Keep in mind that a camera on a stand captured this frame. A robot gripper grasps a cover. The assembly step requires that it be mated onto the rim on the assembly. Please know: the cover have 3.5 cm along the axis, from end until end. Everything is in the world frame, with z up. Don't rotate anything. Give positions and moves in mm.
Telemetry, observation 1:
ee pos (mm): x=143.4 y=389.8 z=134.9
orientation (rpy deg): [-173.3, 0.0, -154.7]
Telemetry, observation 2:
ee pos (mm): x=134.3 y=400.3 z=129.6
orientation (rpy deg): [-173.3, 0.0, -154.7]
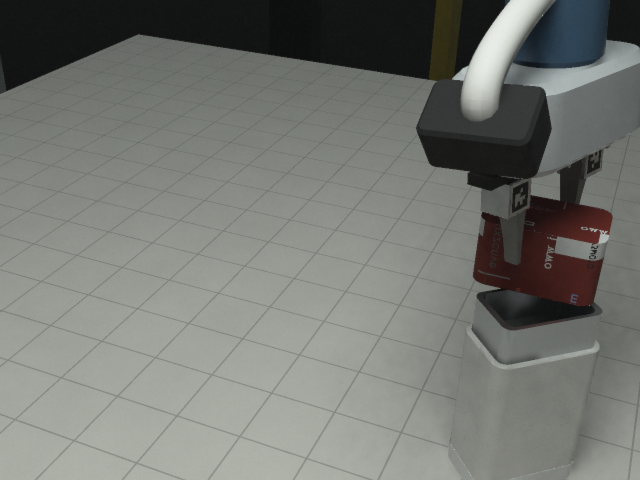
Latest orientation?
[-173.3, 0.0, -154.7]
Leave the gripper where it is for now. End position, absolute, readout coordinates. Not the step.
x=134.3 y=400.3 z=129.6
